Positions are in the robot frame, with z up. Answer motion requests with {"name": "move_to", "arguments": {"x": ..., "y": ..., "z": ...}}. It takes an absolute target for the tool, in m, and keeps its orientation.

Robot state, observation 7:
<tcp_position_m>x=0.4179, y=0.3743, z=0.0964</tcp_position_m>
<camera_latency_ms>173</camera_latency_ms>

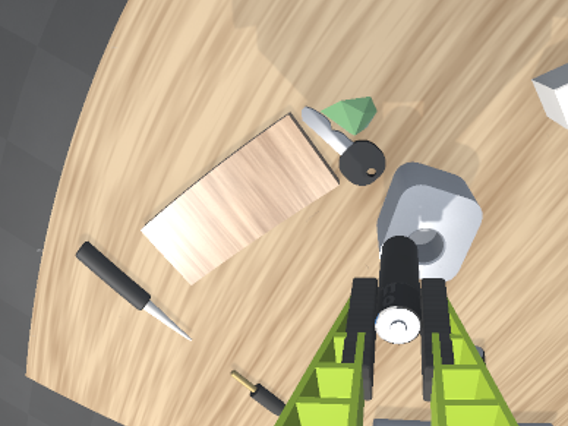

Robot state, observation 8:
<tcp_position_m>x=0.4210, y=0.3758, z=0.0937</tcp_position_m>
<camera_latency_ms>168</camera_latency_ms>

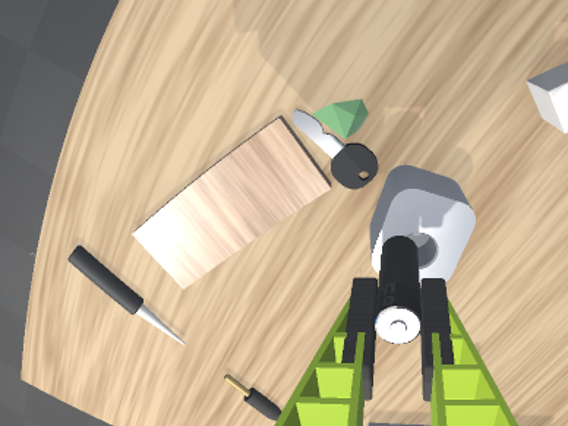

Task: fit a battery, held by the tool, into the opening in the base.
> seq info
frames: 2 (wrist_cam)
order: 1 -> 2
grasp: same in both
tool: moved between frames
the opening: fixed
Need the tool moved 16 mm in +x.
{"name": "move_to", "arguments": {"x": 0.4370, "y": 0.3758, "z": 0.0937}}

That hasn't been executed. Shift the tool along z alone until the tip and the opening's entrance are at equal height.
{"name": "move_to", "arguments": {"x": 0.4210, "y": 0.3758, "z": 0.0912}}

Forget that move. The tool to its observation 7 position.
{"name": "move_to", "arguments": {"x": 0.4179, "y": 0.3743, "z": 0.0964}}
